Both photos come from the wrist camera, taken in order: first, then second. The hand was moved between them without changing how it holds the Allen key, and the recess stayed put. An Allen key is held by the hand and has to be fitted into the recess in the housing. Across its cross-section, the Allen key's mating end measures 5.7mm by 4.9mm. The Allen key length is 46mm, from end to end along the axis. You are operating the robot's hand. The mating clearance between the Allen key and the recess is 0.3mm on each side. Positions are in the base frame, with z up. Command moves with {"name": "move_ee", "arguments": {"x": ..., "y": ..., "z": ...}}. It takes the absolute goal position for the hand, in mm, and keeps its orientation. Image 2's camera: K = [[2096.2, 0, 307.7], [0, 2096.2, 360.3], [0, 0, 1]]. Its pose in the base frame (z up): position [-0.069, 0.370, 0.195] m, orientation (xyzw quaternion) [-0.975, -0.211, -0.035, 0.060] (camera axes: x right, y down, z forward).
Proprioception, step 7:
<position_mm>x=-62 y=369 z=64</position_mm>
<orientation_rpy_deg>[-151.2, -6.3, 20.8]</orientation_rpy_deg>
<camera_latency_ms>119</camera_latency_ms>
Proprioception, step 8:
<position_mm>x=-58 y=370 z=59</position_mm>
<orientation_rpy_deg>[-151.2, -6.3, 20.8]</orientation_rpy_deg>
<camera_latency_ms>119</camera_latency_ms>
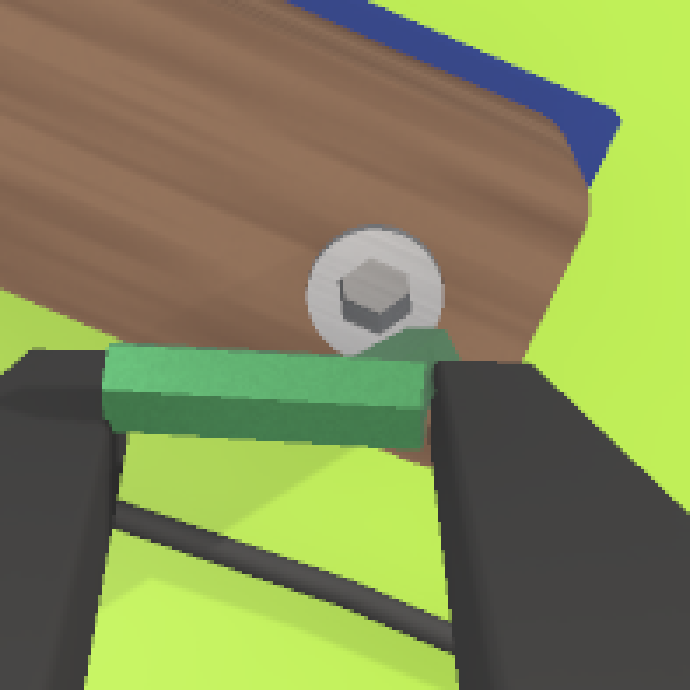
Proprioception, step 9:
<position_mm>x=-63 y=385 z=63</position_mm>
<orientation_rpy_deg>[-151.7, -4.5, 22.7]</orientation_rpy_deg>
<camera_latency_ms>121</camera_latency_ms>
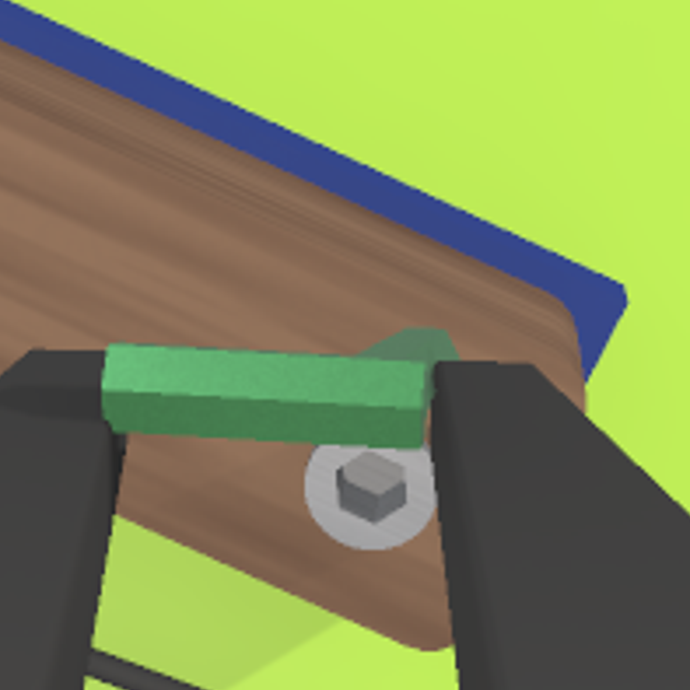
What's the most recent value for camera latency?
121 ms
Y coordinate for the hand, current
385
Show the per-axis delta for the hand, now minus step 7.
x=-1 y=16 z=-1
